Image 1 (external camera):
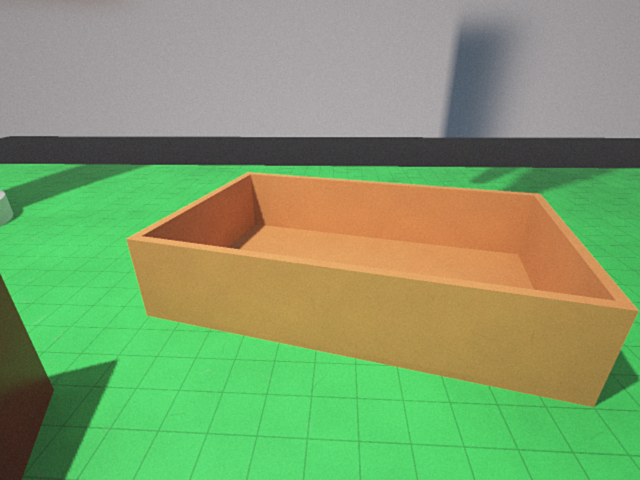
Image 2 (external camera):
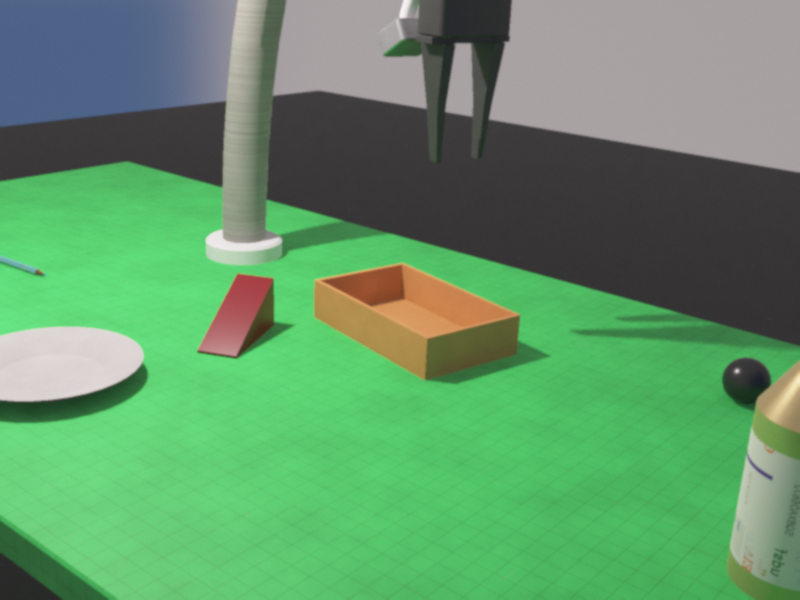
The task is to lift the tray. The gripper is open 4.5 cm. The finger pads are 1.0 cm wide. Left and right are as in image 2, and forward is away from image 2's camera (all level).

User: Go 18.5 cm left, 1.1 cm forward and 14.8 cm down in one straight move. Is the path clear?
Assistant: No
